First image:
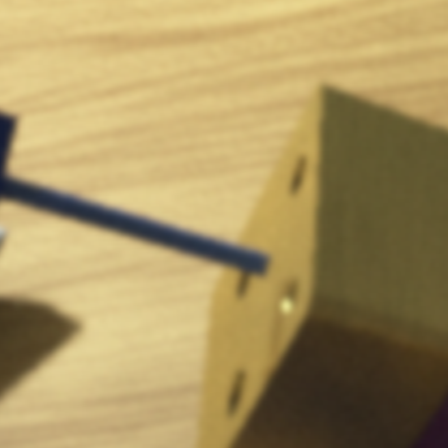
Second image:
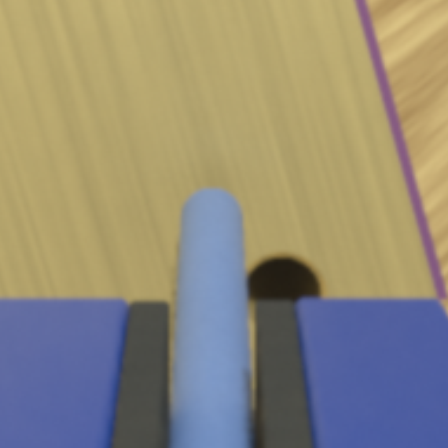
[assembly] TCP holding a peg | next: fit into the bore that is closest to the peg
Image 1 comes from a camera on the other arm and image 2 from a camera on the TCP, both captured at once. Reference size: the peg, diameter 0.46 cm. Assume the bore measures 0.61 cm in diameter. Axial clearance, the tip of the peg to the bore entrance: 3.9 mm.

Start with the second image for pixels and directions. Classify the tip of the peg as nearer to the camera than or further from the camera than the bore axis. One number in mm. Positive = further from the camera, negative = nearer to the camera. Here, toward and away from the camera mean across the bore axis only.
-8
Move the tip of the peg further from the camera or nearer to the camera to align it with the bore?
Further
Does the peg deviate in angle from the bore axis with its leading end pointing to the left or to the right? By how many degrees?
0°
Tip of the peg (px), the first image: [266, 266]
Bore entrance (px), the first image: [291, 295]
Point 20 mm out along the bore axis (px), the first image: [178, 262]
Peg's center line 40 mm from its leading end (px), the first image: [35, 196]
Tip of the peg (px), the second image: [211, 217]
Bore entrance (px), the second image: [282, 296]
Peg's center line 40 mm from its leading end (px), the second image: [212, 393]
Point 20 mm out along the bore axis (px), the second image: [291, 380]
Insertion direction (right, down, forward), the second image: [0.00, -0.18, 0.98]
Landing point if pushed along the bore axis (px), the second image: [211, 204]
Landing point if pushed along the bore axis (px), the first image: [287, 272]
